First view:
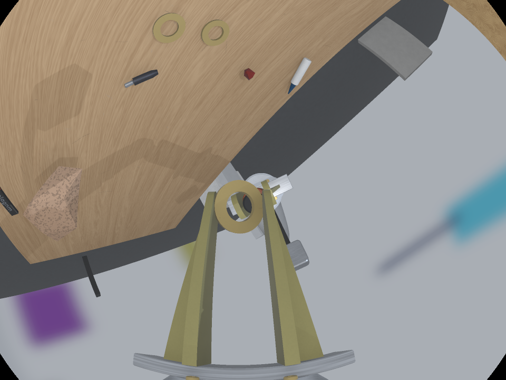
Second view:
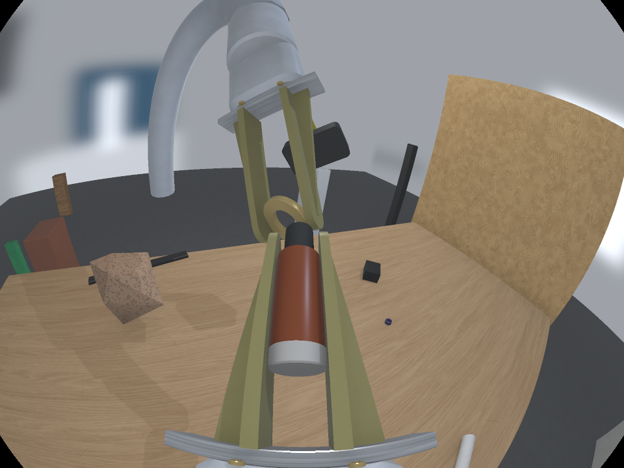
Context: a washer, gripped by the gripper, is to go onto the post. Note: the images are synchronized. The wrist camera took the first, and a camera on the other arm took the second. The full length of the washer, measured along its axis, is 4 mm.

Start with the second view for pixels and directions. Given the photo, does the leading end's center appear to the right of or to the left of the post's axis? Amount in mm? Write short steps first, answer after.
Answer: Leading end at [285, 223], post at [299, 230]
Gap along the axis ≈ 10.0 mm
Pushed straight on, it lands at [284, 234]
Its miss has a component of 15.0 px to the left
Scale that way ≈ 1.73 px/mm
Offset = 15.0 / 1.73 = 8.7 mm
Answer: 8.7 mm left

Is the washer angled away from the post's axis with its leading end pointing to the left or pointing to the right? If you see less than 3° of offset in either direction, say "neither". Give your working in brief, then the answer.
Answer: Leading end at [285, 223]
10 mm back along its center line: [294, 213]
If it were straight, that would be at [286, 213]
The difference has a component of 7.9 px to the right
At about 1.55 px/mm, that's 7.9 / 1.55 = 5.1 mm
Its tail end leans asin(5.1 / 10) = 31° that way, so its leading end points to the left
Answer: Left

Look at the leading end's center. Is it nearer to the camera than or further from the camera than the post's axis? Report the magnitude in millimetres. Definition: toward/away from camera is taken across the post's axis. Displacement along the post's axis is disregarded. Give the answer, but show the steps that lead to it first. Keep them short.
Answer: Leading end at [285, 223], post at [299, 230]
Gap along the axis ≈ 10.0 mm
Pushed straight on, it lands at [284, 234]
Its miss has a component of 4.1 px further from the camera
Scale that way ≈ 1.31 px/mm
Offset = 4.1 / 1.31 = 3.1 mm
Answer: 3.1 mm further

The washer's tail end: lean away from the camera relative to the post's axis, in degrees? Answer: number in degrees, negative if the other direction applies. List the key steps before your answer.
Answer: Leading end at [285, 223]
10 mm back along its center line: [294, 213]
If it were straight, that would be at [286, 213]
The difference has a component of 1.7 px nearer to the camera
At about 1.25 px/mm, that's 1.7 / 1.25 = 1.4 mm
Its tail end leans asin(1.4 / 10) = 8° that way, so its leading end points further from the camera
Answer: -8

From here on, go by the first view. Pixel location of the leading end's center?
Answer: [238, 206]

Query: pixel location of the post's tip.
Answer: [253, 203]

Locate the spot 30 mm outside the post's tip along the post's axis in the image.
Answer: [248, 207]

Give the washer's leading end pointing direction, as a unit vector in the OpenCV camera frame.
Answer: [-0.43, 0.13, 0.89]

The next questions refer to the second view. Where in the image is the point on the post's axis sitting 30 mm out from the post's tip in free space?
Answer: [300, 202]

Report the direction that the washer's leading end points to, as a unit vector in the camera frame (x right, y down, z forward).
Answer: [-0.50, 0.63, -0.59]

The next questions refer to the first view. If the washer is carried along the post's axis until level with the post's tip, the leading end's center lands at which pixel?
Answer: [240, 205]
